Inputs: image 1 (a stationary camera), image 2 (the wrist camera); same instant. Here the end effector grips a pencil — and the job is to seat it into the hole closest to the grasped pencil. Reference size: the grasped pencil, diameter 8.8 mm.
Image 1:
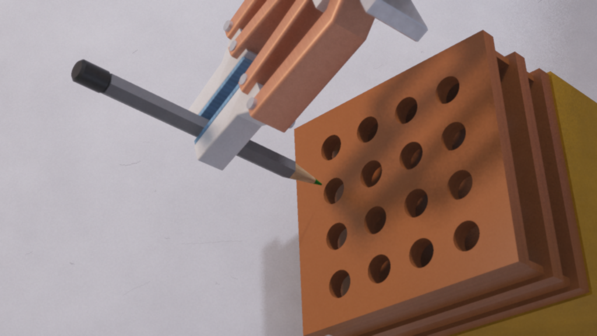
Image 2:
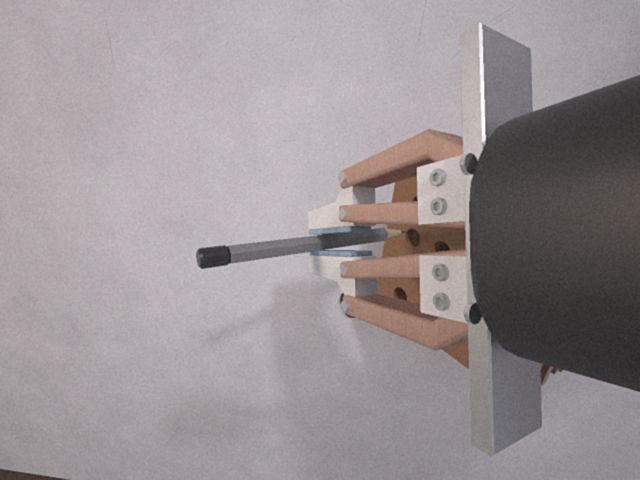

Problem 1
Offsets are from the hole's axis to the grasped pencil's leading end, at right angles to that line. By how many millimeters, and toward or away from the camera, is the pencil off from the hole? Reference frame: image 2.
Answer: 1 mm away from the camera.
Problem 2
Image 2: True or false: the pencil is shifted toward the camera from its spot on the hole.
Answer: False
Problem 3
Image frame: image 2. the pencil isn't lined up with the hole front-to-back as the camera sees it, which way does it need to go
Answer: forward, toward the camera
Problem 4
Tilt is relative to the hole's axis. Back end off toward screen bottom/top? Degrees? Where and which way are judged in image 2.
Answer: Toward screen top, 3°
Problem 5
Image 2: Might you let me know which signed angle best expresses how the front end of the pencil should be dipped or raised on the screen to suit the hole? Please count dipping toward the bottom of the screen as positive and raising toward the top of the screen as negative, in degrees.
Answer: -3°
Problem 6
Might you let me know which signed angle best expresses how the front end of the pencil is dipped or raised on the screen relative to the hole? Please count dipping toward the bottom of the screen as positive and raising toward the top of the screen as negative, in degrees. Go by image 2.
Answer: +3°
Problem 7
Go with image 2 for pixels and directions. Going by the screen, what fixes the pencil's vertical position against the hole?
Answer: Bring it lower
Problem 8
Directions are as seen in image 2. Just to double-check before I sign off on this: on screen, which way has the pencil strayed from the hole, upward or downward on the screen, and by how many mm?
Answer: Upward, 5 mm
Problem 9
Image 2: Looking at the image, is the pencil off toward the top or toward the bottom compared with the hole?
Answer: It's off toward the top of the image.
